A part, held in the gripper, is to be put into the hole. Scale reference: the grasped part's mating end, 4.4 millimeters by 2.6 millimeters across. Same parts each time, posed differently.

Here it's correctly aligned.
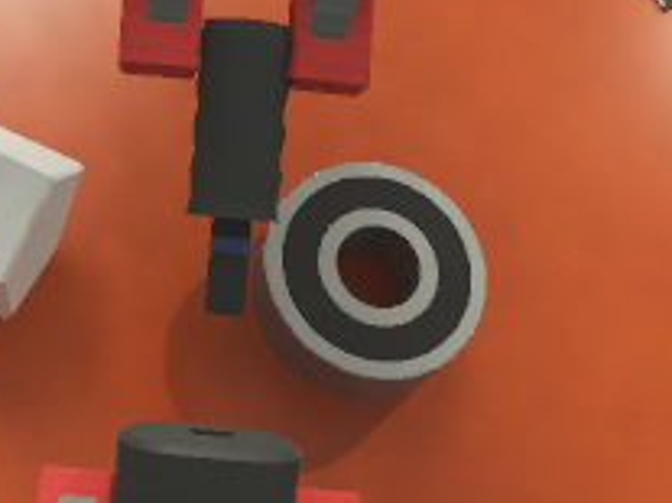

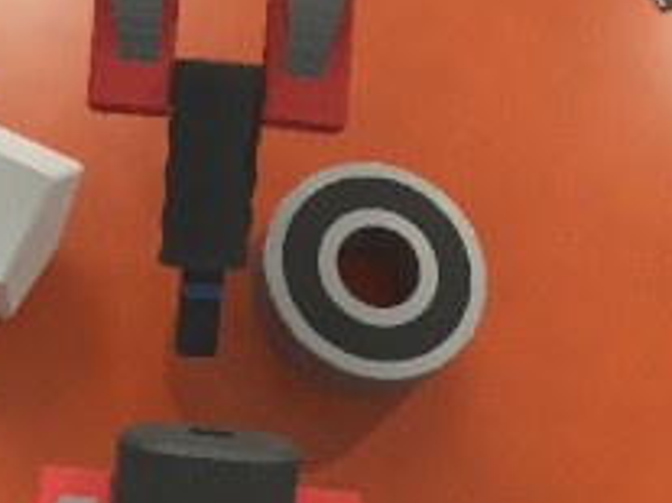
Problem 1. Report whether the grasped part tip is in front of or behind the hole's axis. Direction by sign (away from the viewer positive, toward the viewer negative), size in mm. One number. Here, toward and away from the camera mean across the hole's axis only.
+1.1
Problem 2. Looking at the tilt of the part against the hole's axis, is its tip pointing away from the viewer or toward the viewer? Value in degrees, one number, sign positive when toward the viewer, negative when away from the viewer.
-13
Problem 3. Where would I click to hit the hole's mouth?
(211, 432)
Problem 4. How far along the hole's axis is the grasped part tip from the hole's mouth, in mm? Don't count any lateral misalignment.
9.0 mm

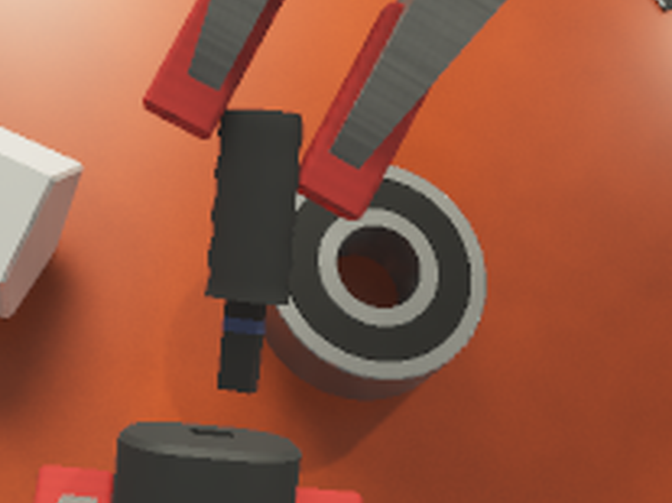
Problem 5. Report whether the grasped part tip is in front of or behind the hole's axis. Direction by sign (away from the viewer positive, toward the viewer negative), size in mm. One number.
+6.0
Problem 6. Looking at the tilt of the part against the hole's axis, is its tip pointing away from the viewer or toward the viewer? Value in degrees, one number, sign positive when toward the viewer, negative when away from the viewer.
0
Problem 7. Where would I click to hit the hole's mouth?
(211, 432)
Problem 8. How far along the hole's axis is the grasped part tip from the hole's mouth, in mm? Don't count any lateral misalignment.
4.4 mm

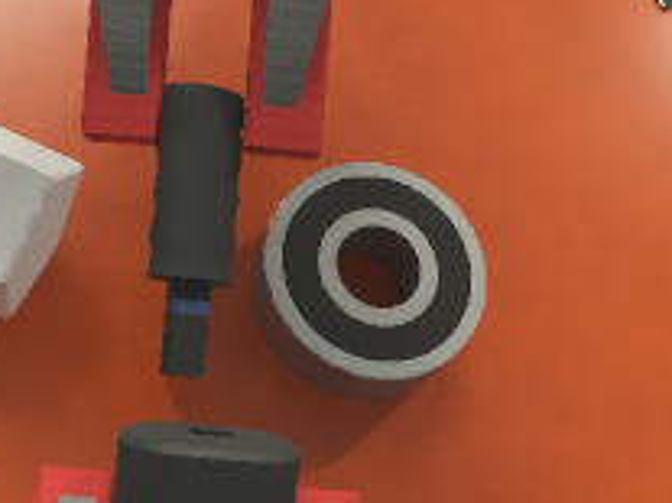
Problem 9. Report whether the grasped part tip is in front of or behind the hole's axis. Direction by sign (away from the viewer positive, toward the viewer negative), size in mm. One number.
-1.5
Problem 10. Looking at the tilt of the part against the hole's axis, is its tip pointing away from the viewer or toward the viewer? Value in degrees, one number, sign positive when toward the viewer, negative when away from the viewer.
+10
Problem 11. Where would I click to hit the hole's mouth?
(211, 432)
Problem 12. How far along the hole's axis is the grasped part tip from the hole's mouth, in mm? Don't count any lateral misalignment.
6.4 mm

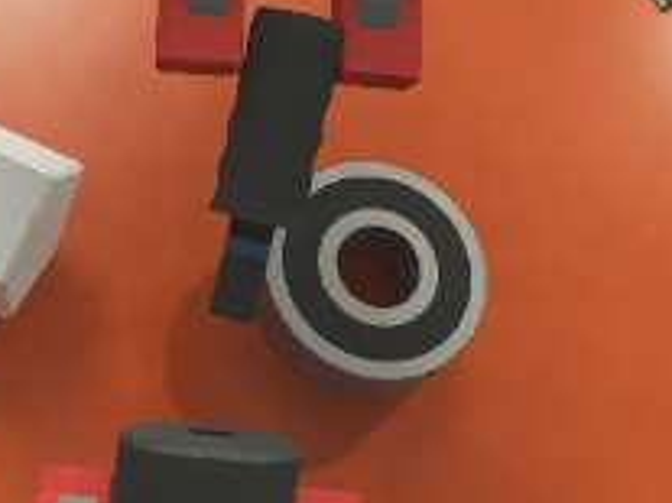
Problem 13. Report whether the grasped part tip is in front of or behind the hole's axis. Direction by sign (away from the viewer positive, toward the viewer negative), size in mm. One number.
-6.3
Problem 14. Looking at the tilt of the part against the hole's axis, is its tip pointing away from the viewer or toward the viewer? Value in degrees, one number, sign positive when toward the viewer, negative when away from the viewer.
-3
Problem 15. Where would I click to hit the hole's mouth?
(211, 432)
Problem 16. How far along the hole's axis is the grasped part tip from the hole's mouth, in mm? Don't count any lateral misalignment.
14.0 mm

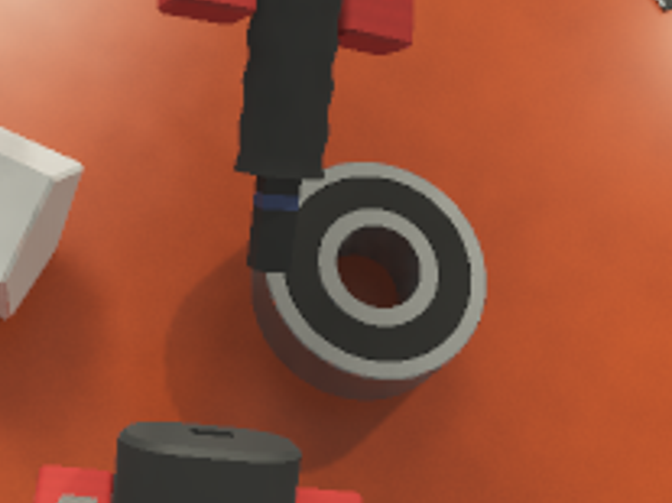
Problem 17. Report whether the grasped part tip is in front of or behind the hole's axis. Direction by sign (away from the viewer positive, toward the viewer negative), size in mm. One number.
-1.0
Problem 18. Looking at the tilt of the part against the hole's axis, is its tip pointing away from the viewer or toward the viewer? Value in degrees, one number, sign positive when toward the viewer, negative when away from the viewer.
-10
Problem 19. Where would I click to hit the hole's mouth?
(211, 432)
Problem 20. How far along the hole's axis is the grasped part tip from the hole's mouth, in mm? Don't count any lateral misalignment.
19.5 mm

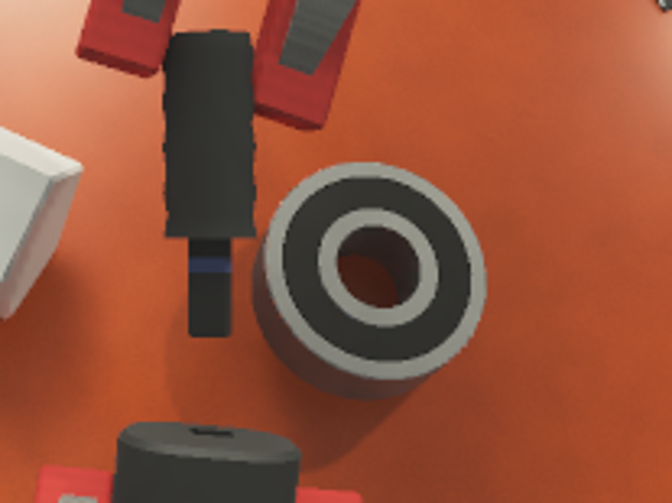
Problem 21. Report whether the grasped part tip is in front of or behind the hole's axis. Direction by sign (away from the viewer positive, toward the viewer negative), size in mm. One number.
-3.8
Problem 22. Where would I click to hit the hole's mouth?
(211, 432)
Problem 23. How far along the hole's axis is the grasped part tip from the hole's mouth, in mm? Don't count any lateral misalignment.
11.6 mm
